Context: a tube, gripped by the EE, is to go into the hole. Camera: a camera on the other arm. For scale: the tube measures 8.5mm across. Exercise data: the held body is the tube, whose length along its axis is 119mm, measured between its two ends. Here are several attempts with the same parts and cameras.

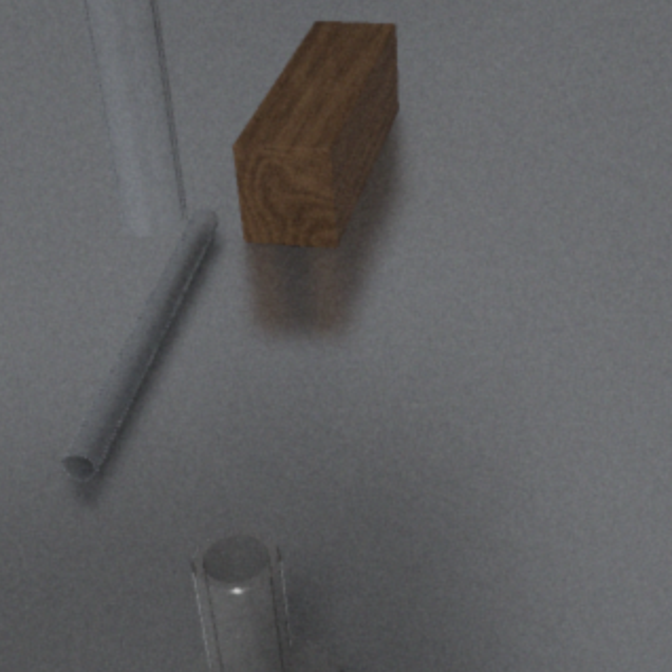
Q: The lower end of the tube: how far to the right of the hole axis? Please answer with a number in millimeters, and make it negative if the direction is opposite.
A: -3.8

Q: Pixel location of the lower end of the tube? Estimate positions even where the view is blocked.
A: (153, 220)

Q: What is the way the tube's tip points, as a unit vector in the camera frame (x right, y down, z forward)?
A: [0.03, 0.81, 0.59]

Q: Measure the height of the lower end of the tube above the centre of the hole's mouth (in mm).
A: 57.2

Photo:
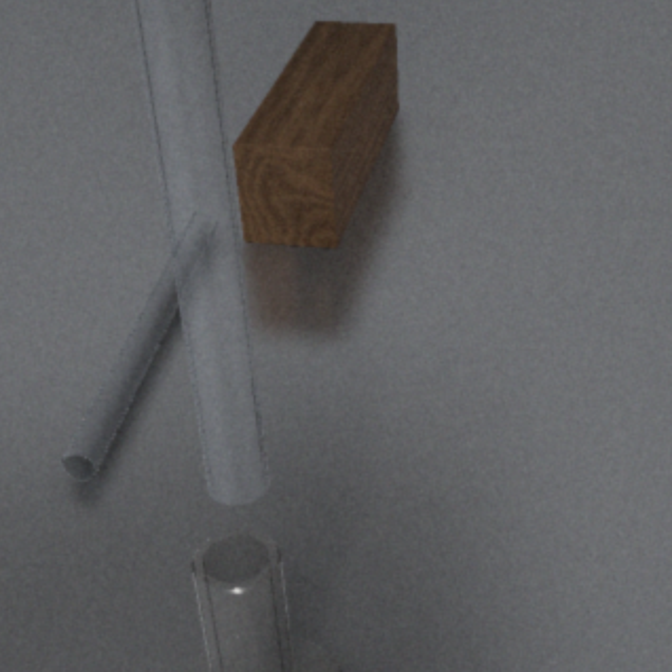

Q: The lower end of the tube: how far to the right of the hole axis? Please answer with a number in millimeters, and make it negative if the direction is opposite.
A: 2.0

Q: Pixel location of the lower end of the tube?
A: (239, 485)

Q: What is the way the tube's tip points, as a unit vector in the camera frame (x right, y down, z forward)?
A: [0.04, 0.83, 0.56]

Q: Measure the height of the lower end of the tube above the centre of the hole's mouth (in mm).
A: 19.6

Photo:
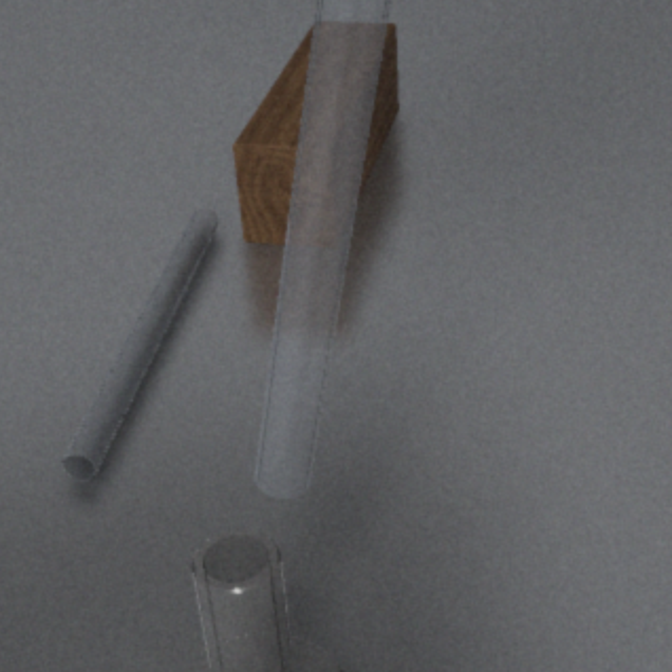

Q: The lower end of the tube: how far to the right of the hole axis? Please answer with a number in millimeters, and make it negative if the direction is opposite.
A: 8.5

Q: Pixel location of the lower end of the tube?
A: (282, 479)

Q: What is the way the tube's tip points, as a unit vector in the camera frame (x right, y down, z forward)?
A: [-0.16, 0.78, 0.60]

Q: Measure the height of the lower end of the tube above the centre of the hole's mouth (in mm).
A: 7.8

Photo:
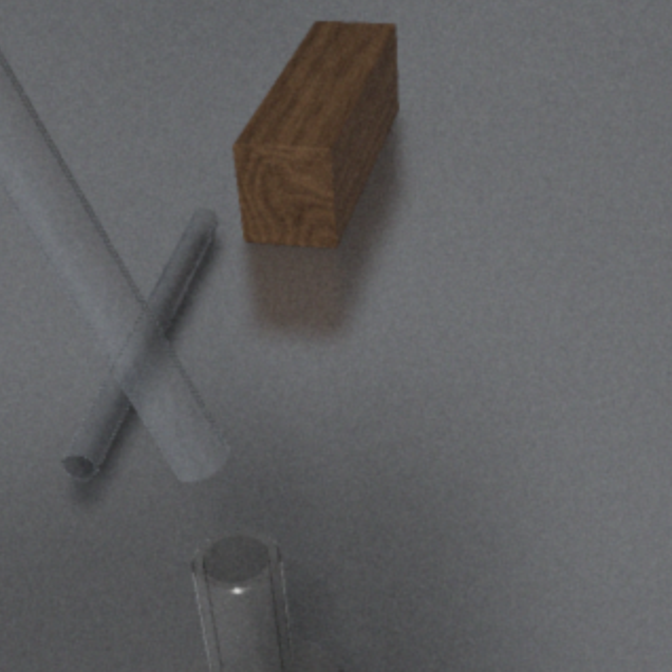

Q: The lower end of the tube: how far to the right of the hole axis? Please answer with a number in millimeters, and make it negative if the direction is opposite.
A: -2.5

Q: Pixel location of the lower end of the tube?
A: (203, 462)

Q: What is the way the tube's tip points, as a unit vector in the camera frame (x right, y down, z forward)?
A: [0.37, 0.78, 0.51]

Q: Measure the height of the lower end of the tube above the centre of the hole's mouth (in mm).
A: 18.7

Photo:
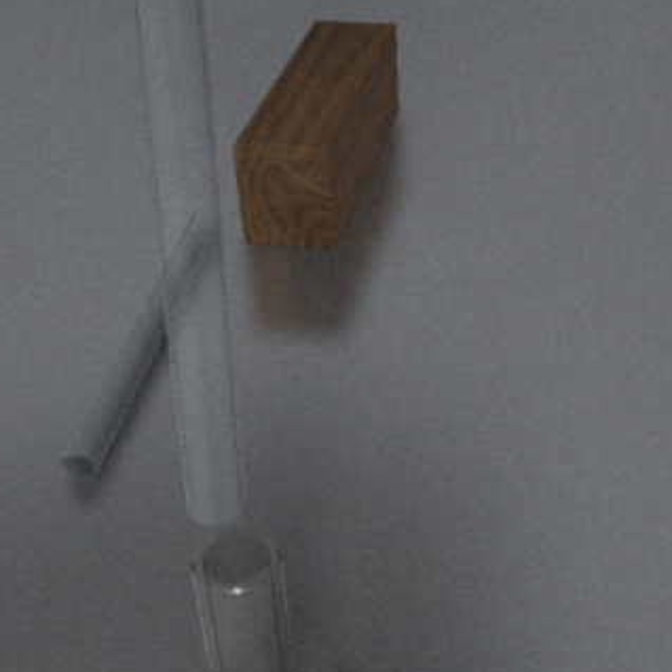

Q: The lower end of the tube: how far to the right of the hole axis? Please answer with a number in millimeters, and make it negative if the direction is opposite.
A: -1.7

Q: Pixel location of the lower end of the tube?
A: (216, 507)

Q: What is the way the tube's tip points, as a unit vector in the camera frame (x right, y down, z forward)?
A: [0.01, 0.86, 0.52]

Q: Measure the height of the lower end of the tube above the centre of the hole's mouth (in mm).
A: 9.0
